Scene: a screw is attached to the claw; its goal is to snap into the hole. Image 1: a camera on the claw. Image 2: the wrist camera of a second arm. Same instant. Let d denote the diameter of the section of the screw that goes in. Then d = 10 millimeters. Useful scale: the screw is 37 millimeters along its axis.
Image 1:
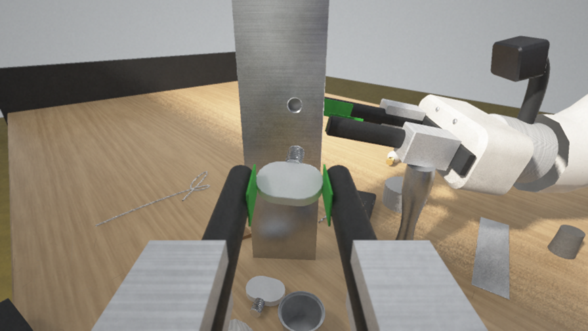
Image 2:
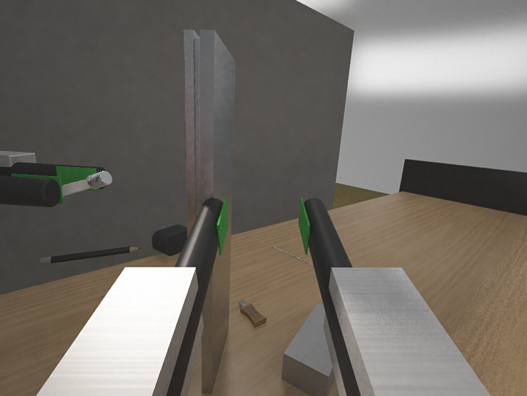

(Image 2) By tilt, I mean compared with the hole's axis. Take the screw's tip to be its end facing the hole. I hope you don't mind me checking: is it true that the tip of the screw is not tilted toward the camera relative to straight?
No
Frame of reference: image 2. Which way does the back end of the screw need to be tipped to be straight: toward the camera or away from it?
The back end needs to be tipped toward the camera.
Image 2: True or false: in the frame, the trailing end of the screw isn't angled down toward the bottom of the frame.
False
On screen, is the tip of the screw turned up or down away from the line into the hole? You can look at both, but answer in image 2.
up
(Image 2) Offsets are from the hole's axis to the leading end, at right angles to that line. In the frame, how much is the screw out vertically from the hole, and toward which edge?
12.1 mm, toward the bottom edge
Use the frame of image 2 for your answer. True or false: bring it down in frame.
False
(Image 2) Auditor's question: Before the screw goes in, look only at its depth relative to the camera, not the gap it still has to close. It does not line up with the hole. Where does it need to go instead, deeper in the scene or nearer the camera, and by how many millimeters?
Deeper in the scene, 1.4 mm
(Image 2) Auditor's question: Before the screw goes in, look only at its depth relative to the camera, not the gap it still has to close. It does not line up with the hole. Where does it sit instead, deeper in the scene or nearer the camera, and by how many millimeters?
Nearer the camera, 1.4 mm
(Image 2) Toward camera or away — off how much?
1.4 mm toward the camera.
